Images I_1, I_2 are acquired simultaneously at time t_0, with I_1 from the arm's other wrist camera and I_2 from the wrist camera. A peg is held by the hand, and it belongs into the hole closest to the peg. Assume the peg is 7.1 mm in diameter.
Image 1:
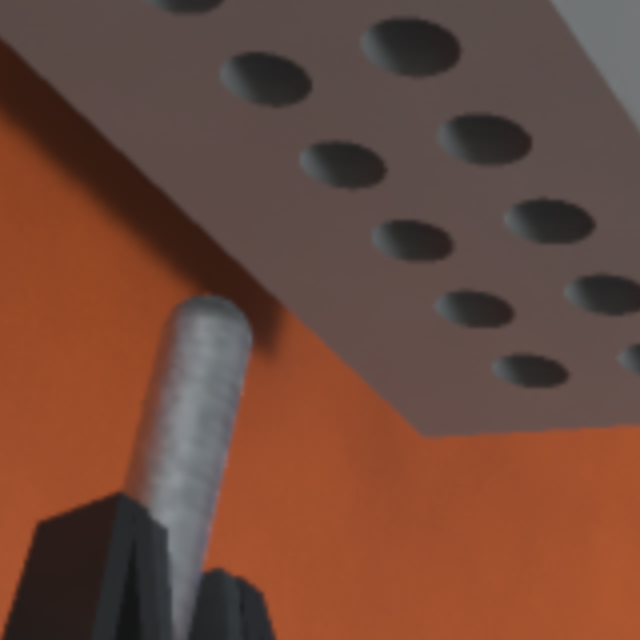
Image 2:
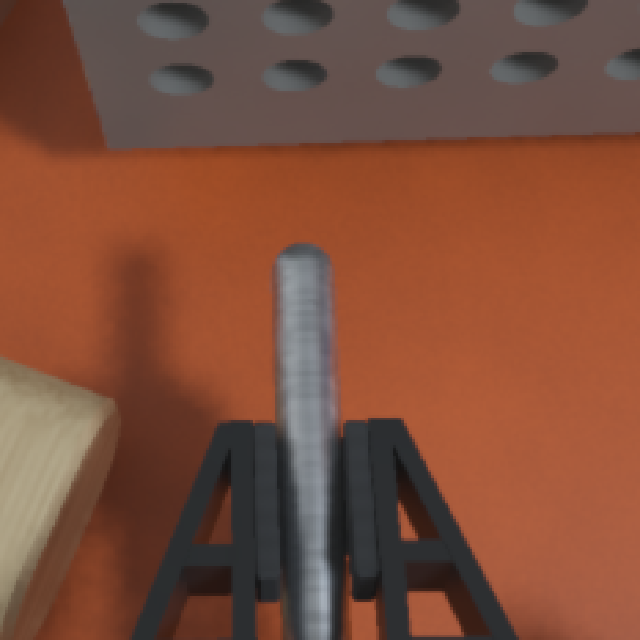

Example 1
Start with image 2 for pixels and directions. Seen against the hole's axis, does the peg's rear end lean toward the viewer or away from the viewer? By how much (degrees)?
0.0°
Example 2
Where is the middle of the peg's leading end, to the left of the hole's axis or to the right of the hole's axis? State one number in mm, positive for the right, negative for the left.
0
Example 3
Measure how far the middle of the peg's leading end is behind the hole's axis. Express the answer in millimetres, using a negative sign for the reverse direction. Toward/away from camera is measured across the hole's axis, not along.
0
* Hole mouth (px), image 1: (265, 80)
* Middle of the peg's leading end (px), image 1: (214, 301)
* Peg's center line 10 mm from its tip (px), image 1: (187, 417)
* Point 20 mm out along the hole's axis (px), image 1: (216, 292)
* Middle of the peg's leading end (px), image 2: (301, 244)
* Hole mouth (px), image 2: (294, 76)
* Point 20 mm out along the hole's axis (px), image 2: (300, 238)
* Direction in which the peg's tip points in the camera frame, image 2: [-0.01, -0.96, 0.27]
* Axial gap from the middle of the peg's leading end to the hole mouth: 21 mm
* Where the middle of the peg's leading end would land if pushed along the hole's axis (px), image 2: (295, 76)
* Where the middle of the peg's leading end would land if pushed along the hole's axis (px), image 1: (265, 81)
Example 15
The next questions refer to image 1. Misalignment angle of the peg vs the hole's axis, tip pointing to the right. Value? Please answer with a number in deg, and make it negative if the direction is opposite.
0.0
